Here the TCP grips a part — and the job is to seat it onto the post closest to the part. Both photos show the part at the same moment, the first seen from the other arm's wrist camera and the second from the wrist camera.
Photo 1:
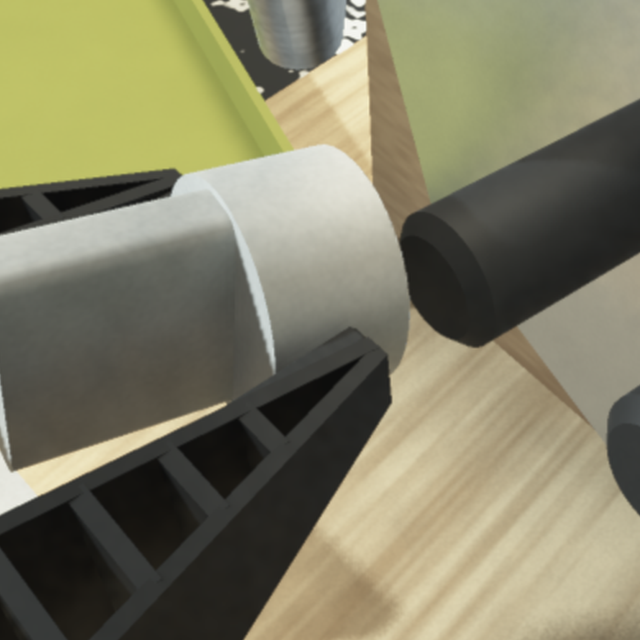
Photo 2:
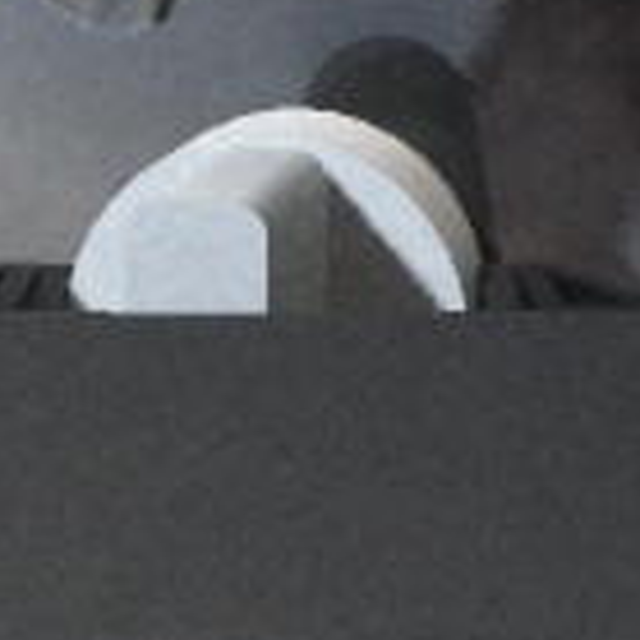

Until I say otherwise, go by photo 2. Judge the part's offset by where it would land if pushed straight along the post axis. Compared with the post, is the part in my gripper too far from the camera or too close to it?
It's too close to the camera.
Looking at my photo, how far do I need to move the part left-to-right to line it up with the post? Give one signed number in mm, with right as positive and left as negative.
+6.8 mm
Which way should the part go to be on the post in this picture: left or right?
right
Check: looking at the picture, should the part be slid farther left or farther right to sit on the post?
Farther right
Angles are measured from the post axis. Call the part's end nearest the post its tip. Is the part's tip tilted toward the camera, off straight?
No.
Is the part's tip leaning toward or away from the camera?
It's leaning away from the camera.
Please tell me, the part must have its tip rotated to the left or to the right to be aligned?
To the left.
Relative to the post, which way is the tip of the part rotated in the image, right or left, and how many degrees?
Right, 7 degrees
